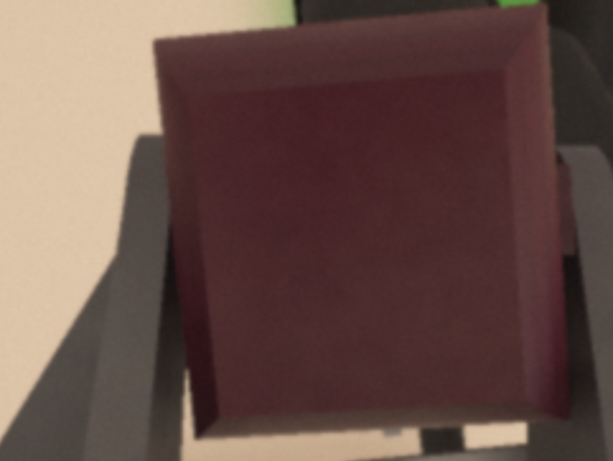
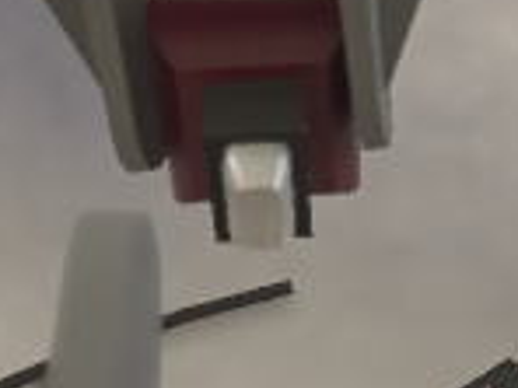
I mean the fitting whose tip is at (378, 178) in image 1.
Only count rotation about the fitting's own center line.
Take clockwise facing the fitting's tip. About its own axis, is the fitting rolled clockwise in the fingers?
yes
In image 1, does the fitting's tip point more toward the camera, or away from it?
away
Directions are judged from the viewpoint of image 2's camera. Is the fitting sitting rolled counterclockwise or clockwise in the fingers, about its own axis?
clockwise
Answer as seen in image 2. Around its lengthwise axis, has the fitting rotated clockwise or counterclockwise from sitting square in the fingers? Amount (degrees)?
clockwise, 7°
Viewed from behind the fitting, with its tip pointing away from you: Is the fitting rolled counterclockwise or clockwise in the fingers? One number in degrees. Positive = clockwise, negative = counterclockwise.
-7
